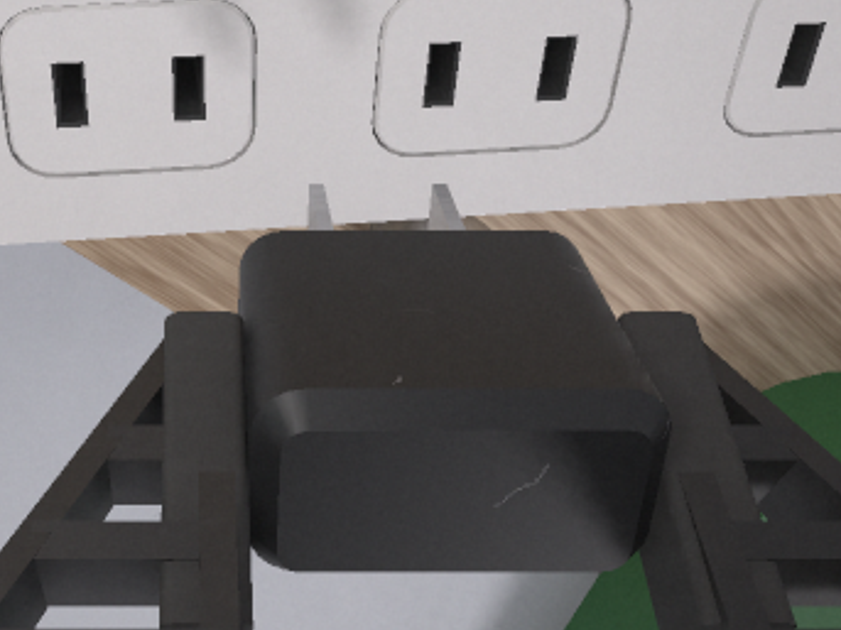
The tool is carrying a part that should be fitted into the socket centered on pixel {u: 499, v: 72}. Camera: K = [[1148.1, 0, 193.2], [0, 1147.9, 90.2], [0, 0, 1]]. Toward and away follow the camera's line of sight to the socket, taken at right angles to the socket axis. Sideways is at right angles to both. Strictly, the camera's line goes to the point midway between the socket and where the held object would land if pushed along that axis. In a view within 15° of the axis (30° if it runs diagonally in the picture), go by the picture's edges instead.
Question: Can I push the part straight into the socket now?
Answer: Not yet. Tilt the part's tail end 10 degrees away from the camera, pivoting on its tip. Move the part 1.76 cm right and 0.22 cm toward the camera. Then guide it straight in.

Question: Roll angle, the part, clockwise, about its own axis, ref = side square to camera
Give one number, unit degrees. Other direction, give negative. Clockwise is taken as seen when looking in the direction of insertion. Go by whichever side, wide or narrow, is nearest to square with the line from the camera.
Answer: 17
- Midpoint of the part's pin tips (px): (375, 208)
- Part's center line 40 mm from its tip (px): (455, 487)
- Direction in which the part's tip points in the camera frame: [0.00, -0.42, 0.91]
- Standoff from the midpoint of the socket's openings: 1.06 cm
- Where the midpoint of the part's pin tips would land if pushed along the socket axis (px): (355, 148)
